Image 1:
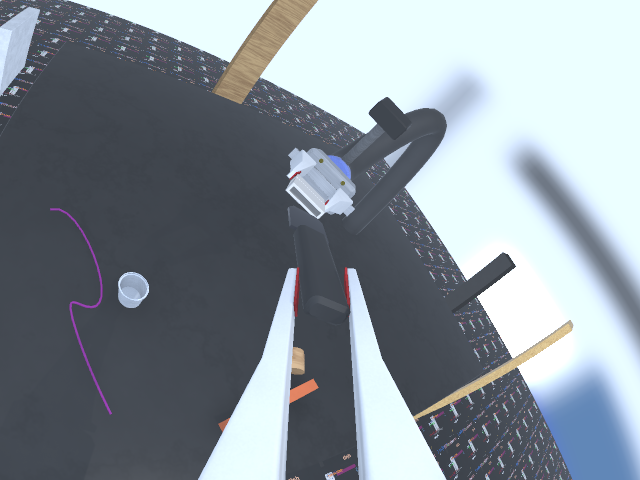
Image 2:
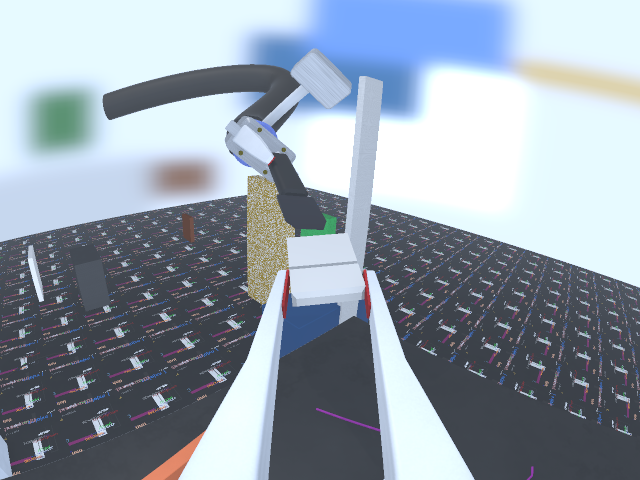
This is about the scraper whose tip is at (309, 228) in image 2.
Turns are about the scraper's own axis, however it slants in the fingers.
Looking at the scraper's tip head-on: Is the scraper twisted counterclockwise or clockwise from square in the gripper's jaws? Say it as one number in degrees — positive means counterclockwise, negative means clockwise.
31
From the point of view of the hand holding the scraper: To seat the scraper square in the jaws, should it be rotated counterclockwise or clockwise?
Counterclockwise
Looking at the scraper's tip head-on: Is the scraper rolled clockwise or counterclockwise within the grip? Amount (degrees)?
Counterclockwise, 31 degrees
